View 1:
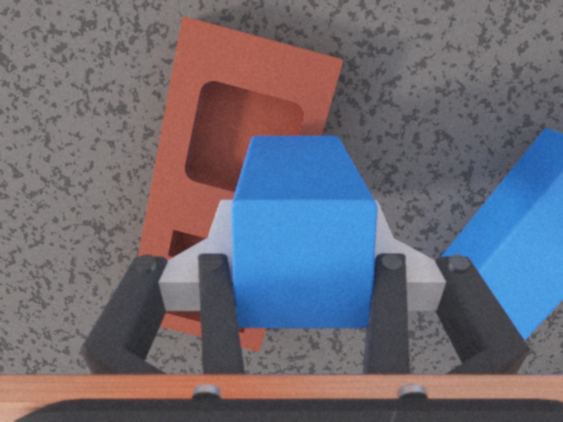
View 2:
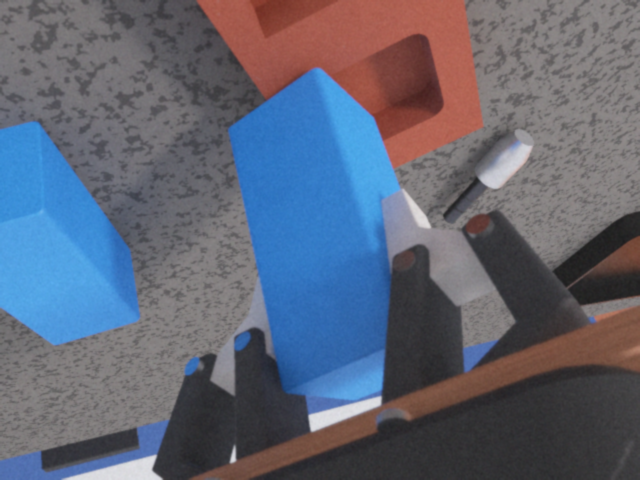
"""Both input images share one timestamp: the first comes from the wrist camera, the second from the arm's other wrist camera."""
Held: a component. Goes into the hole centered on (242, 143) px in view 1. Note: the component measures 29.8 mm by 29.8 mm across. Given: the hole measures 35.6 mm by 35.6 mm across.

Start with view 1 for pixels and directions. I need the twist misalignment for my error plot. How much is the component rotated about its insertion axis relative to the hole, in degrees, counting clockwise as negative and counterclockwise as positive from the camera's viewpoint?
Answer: 15°

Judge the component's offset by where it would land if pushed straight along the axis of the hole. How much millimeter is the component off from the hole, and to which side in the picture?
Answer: 17.9 mm to the right

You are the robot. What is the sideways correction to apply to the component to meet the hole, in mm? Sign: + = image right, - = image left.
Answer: -17.9 mm

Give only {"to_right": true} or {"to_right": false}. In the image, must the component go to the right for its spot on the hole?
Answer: {"to_right": false}

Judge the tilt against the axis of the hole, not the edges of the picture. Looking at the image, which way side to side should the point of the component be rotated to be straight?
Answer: Right

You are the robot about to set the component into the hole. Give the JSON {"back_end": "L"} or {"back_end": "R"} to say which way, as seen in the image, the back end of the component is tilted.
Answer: {"back_end": "R"}

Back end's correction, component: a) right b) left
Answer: b

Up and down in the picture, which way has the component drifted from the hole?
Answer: Down
